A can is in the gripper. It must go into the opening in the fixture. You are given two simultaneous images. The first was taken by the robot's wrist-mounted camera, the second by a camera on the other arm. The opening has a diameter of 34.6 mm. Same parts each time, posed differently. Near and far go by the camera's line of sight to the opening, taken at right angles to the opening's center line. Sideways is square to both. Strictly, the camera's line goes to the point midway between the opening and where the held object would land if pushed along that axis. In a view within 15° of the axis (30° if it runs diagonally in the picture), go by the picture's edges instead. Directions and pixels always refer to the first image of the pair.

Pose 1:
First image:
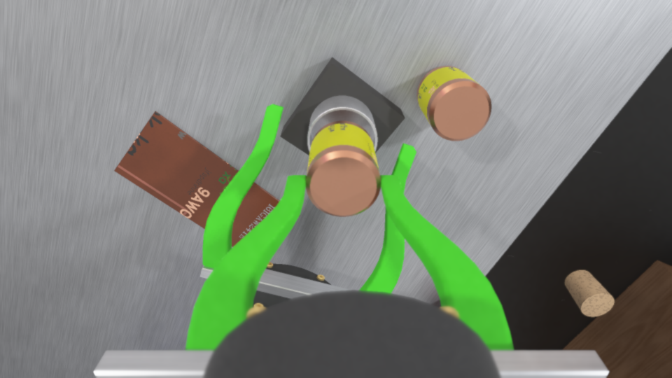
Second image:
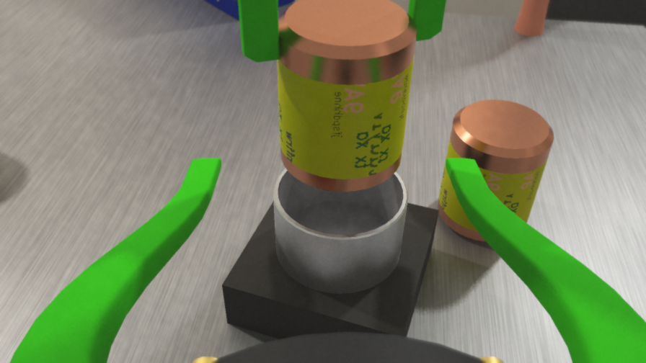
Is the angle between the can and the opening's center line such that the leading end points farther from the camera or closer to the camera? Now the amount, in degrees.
0°
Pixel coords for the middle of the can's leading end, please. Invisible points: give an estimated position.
[342, 149]
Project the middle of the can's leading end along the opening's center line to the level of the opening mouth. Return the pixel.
[341, 141]
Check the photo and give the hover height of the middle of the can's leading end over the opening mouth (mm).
11.1 mm

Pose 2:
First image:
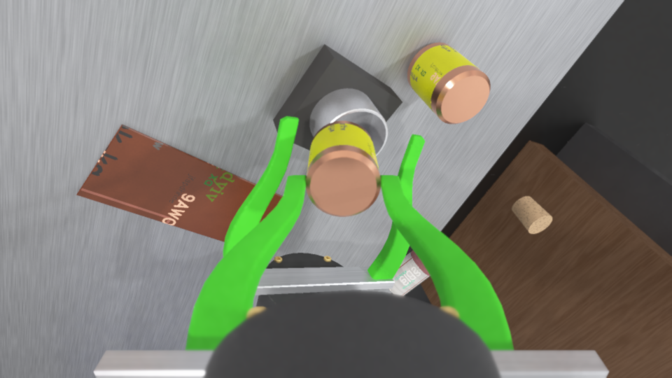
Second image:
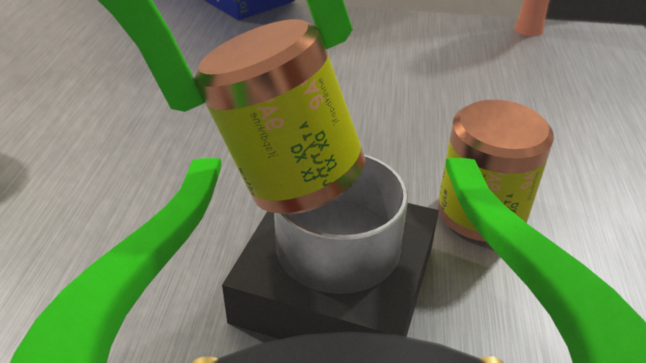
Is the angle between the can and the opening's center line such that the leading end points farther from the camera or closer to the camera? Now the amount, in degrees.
Farther, 20°
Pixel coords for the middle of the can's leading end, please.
[342, 149]
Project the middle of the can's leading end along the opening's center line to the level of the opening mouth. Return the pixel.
[338, 143]
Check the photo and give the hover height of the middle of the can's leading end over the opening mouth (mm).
5.3 mm
